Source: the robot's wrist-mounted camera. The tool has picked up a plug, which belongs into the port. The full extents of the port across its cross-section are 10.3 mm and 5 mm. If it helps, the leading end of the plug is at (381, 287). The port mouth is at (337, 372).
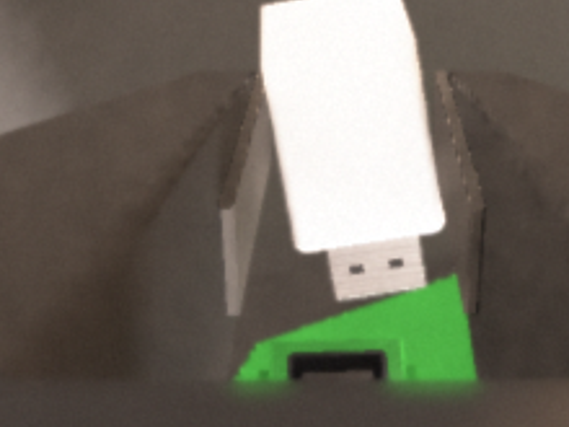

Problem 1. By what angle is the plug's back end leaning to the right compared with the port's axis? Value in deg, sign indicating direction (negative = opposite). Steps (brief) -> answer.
Leading end at (381, 287)
30 mm back along its center line: (334, 25)
If it were straight, that would be at (387, 62)
The difference has a component of 52.9 px to the left
At about 9.86 px/mm, that's 52.9 / 9.86 = 5.4 mm
Its back end leans asin(5.4 / 30) = 10° that way, so its leading end points to the right
=> -10
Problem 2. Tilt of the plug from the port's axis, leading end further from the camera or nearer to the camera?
Nearer
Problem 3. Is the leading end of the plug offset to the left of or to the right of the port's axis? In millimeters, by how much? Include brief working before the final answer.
Leading end at (381, 287), port at (337, 372)
Gap along the axis ≈ 7.8 mm
Pushed straight in, it lands at (380, 333)
Its miss has a component of 42.1 px to the right
Scale that way ≈ 8.59 px/mm
Offset = 42.1 / 8.59 = 4.9 mm
=> Right, 4.9 mm
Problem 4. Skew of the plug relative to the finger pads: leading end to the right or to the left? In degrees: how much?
Right, 10°
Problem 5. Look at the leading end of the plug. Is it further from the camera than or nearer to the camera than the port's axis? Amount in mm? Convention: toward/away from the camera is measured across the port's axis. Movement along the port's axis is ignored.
Further, 5.9 mm
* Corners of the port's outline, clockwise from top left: (292, 356), (381, 354), (384, 389), (292, 391)
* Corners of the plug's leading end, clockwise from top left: (339, 287), (424, 274), (425, 287), (336, 301)
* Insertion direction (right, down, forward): [0.00, 0.80, 0.60]
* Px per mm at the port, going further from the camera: 7.0
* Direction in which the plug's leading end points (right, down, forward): [0.17, 0.97, 0.16]
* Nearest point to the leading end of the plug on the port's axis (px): (337, 326)
